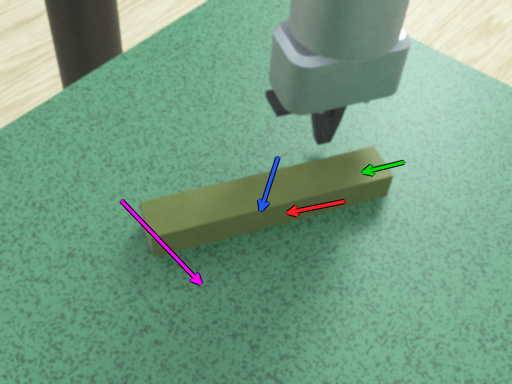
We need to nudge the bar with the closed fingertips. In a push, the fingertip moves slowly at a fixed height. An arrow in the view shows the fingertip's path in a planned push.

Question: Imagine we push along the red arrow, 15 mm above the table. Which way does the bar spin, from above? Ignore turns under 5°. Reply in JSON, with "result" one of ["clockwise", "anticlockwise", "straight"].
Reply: {"result": "straight"}
